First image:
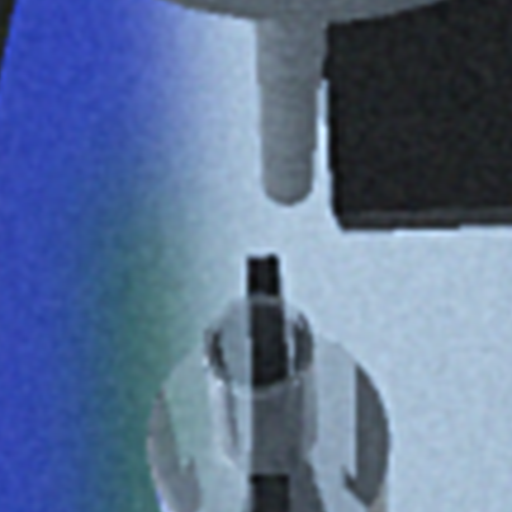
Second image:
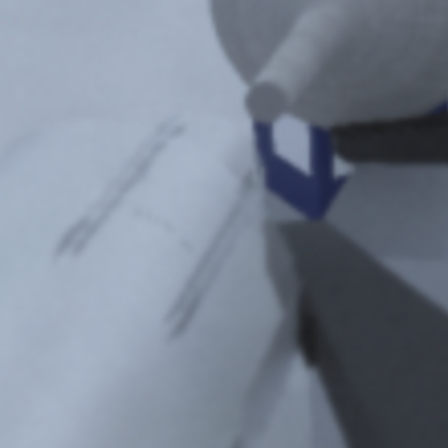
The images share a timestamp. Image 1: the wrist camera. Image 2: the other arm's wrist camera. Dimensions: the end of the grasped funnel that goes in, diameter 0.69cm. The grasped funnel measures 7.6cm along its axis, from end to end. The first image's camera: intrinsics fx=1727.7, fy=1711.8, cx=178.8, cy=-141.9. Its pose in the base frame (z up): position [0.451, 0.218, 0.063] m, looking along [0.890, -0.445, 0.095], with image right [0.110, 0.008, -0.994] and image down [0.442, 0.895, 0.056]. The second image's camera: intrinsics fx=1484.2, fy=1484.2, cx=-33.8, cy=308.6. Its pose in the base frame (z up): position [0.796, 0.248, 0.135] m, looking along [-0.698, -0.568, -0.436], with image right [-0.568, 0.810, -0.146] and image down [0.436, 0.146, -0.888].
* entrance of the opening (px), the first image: (258,344)
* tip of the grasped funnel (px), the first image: (287,182)
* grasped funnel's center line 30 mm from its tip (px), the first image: (290,26)
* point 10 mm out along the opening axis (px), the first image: (254,309)
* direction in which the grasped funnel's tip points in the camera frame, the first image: [0.04, 0.63, 0.77]
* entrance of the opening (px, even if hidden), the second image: (200,173)
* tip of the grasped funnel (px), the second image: (265,102)
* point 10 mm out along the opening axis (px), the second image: (222,140)
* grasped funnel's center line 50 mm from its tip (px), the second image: (334,13)
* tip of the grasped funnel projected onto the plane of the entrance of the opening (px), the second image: (190,215)
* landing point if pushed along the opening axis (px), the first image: (297,332)

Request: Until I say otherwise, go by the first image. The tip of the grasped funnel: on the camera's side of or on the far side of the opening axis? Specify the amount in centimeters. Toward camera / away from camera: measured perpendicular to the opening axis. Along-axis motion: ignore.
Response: far side, 0.12 cm

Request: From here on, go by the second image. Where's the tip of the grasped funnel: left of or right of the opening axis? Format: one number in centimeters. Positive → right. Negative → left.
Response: -0.08
